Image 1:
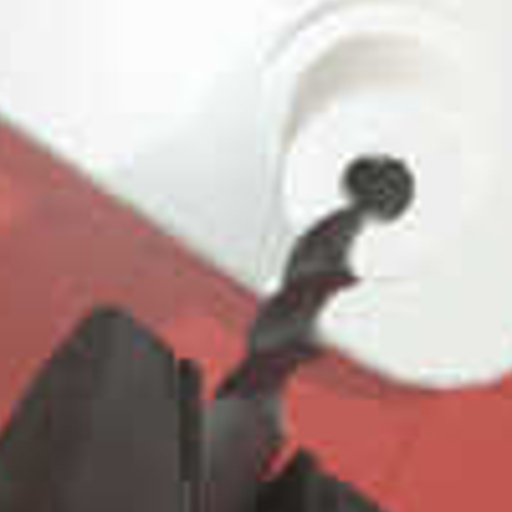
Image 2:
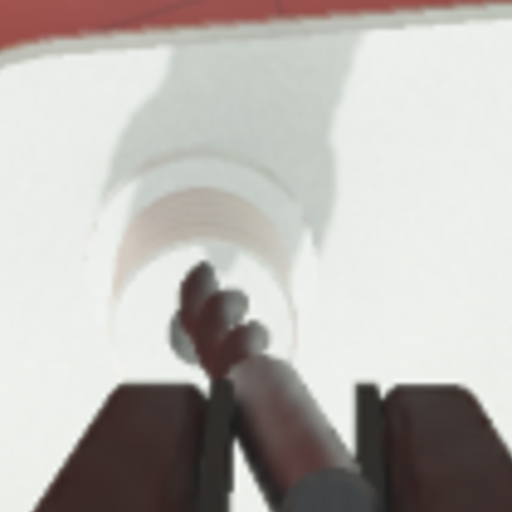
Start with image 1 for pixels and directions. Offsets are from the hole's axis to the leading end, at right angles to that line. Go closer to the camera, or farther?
Closer.
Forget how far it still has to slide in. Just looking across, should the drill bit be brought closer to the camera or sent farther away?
closer
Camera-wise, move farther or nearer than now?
Nearer
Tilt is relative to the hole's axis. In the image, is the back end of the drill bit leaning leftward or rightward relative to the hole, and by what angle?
Leftward, 8°
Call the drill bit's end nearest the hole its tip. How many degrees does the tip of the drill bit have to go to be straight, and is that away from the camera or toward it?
2°, away from the camera
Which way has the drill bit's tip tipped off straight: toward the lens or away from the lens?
Toward the lens, by 2°.
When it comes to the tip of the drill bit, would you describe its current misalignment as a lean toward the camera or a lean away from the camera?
Toward
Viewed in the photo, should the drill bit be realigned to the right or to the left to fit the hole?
Right
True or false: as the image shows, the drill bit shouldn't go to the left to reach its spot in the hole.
True
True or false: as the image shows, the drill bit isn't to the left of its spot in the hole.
False
